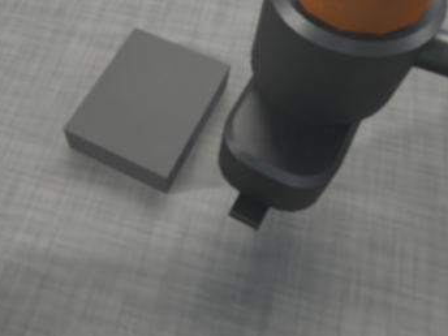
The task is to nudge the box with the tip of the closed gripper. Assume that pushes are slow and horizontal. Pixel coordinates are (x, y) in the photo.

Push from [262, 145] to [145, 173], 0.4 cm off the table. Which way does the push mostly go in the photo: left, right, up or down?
left

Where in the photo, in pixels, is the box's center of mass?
[149, 106]

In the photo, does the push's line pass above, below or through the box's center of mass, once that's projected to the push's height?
Below it

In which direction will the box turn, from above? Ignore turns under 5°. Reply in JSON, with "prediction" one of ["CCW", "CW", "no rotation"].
{"prediction": "CW"}
